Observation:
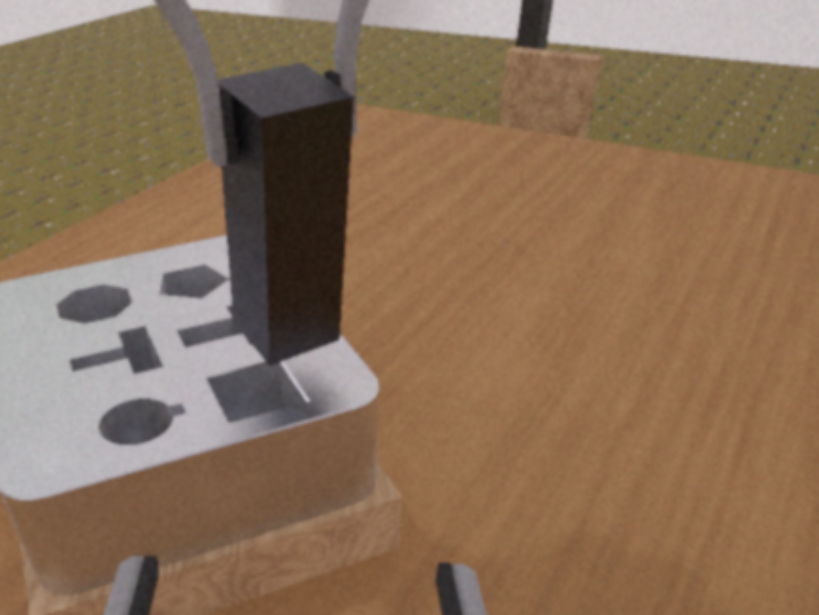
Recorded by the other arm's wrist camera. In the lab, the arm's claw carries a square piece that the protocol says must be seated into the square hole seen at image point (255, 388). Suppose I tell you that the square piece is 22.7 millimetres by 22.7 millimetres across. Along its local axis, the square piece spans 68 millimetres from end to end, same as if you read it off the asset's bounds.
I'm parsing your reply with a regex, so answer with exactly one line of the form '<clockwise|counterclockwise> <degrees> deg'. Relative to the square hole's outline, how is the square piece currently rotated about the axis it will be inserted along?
counterclockwise 8 deg
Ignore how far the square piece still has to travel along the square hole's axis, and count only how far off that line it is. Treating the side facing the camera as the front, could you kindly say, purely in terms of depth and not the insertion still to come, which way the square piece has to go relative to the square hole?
Toward the front
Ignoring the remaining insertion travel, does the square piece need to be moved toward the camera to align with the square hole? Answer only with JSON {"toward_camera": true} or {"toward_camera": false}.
{"toward_camera": true}
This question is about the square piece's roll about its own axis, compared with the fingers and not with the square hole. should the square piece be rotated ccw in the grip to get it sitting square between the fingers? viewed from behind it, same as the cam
no
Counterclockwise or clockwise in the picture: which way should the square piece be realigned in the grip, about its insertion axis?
clockwise
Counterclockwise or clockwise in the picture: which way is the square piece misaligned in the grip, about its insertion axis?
counterclockwise
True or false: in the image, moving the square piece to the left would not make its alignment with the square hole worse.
True
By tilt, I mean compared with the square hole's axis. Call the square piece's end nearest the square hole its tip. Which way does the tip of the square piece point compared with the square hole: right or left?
Left
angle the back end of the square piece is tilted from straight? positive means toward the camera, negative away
+7°
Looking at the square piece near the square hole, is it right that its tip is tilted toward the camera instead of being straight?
No
